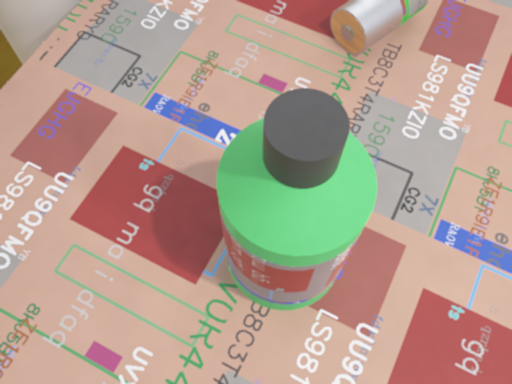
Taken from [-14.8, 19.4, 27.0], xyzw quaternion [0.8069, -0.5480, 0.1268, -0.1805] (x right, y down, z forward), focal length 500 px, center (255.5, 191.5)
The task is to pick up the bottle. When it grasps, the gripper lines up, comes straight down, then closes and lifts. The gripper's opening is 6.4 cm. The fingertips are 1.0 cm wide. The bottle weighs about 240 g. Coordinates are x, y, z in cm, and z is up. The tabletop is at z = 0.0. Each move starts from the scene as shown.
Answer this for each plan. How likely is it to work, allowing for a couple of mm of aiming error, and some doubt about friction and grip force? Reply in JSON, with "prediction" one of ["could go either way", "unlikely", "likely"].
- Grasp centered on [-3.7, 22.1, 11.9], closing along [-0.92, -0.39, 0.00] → {"prediction": "unlikely"}
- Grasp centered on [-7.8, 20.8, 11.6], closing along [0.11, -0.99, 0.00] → {"prediction": "unlikely"}
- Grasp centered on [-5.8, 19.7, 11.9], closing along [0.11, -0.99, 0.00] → {"prediction": "likely"}
